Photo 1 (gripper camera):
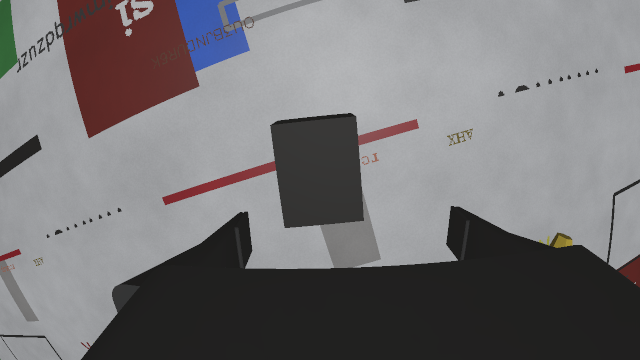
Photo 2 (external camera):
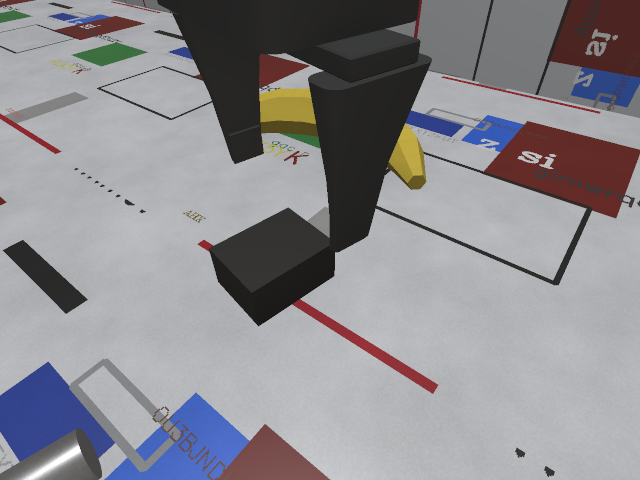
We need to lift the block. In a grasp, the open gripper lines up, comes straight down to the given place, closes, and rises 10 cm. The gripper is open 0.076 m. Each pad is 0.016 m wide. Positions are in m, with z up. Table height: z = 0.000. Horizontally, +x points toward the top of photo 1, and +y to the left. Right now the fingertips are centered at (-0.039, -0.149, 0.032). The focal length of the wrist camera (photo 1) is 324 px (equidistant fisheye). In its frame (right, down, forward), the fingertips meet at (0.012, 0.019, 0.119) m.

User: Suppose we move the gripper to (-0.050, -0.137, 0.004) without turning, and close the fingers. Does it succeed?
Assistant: No.

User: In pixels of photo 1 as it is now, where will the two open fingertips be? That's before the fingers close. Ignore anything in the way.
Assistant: (239, 228) and (399, 225)
